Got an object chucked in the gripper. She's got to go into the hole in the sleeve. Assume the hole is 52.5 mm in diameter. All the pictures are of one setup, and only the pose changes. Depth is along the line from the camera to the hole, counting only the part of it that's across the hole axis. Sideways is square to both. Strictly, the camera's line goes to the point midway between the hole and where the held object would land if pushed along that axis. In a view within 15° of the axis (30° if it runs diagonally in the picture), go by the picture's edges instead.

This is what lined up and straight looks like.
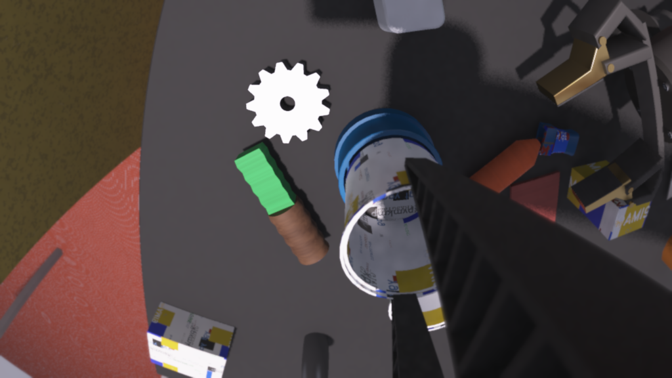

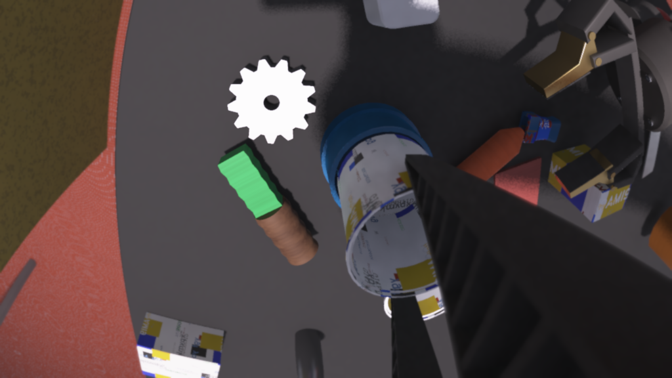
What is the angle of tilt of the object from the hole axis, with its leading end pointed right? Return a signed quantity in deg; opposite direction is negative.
0.0
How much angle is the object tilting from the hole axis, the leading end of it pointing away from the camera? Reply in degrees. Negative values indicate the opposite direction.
0.0
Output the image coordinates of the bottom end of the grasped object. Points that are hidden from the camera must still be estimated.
(384, 178)
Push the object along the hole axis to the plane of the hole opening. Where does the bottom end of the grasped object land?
(384, 177)

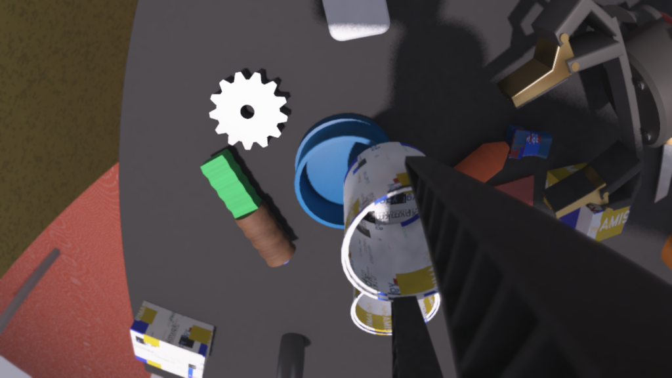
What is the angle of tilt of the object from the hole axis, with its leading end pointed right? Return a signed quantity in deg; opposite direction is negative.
-2.2
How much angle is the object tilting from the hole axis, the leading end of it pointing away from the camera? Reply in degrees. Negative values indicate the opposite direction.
1.2
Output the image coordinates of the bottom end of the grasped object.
(390, 186)
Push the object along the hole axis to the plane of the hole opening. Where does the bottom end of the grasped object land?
(389, 183)

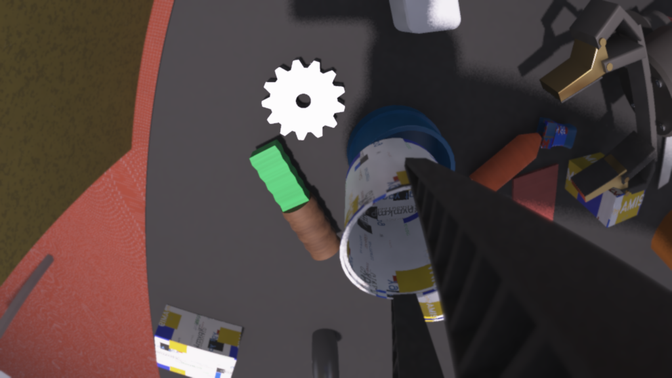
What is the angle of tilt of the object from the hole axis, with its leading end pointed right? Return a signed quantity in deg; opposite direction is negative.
2.3
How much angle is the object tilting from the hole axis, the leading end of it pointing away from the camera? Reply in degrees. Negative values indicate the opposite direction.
1.5
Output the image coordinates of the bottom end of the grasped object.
(392, 182)
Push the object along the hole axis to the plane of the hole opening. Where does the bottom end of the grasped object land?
(390, 176)

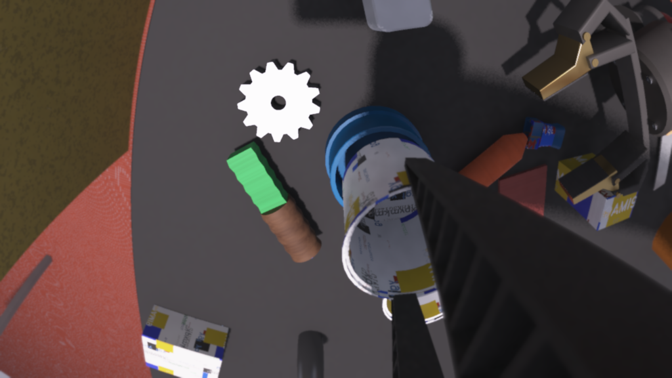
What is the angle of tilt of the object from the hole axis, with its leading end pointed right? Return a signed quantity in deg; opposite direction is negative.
0.0
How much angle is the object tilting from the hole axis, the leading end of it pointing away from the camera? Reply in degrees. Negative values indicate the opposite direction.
0.0
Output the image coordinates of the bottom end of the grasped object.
(389, 182)
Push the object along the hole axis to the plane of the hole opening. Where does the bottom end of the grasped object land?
(387, 177)

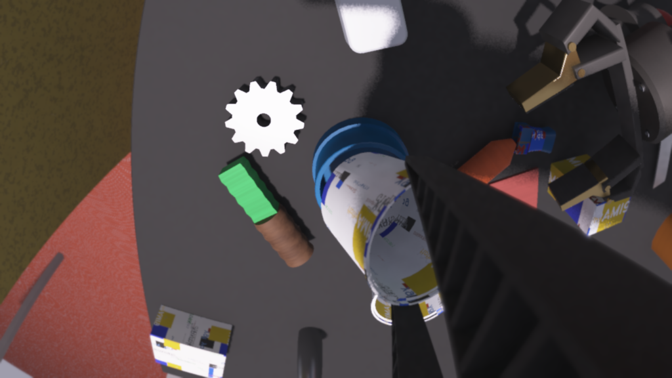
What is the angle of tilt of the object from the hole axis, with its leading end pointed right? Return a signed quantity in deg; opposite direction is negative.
-23.1
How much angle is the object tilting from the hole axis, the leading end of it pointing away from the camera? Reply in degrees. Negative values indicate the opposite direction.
7.8
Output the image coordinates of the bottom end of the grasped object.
(365, 198)
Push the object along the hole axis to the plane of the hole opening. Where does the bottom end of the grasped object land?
(363, 187)

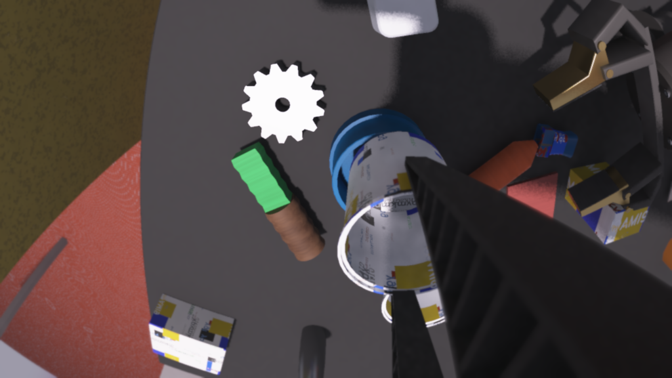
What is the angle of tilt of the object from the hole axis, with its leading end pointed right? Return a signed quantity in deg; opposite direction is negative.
2.8
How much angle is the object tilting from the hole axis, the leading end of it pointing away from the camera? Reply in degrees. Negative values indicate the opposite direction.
-2.8
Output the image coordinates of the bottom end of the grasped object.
(397, 175)
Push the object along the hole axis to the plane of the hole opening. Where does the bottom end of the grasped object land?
(396, 172)

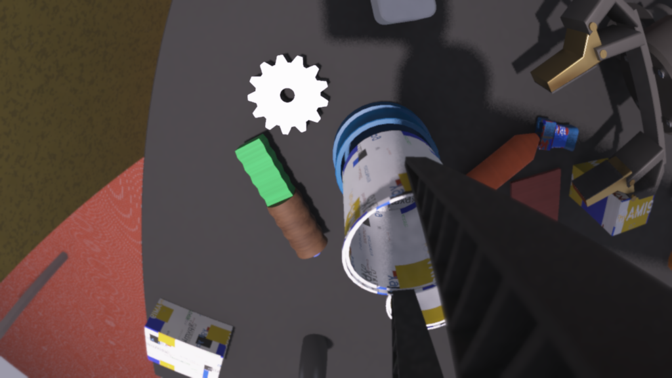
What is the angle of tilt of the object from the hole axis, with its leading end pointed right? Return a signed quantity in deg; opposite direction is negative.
-0.9
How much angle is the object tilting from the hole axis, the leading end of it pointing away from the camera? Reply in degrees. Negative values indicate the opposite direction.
-9.8
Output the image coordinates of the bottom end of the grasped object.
(390, 174)
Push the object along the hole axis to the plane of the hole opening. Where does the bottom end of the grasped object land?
(389, 169)
